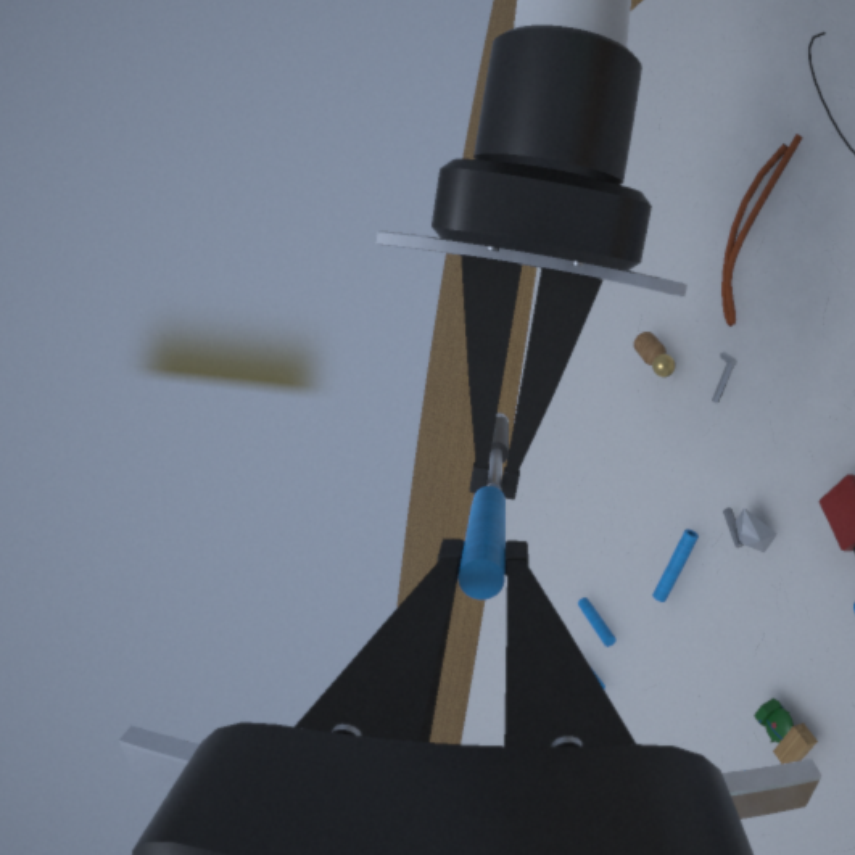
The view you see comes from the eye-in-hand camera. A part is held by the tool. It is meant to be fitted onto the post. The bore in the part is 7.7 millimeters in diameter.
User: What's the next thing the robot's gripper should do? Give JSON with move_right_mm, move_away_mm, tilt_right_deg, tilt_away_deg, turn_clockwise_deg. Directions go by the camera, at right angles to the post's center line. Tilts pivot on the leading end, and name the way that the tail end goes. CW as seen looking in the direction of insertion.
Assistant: {"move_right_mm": 1.5, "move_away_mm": 0.3, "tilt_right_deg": 0, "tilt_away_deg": 0, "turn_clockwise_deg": 0}

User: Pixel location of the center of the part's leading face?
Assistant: (489, 501)

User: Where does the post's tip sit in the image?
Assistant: (493, 490)

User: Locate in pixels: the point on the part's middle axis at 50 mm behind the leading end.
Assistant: (484, 548)

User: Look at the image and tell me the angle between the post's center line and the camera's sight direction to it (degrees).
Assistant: 19 degrees

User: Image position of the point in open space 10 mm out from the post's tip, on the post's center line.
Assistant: (493, 497)

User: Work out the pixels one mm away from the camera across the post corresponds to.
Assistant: 2.0

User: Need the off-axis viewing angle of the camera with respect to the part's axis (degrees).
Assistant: 20 degrees

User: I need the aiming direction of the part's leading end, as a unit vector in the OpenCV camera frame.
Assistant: [0.04, -0.25, 0.97]

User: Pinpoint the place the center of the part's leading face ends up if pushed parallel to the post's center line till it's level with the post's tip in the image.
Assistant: (490, 489)

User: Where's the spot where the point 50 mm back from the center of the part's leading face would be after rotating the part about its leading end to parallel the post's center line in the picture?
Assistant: (484, 549)
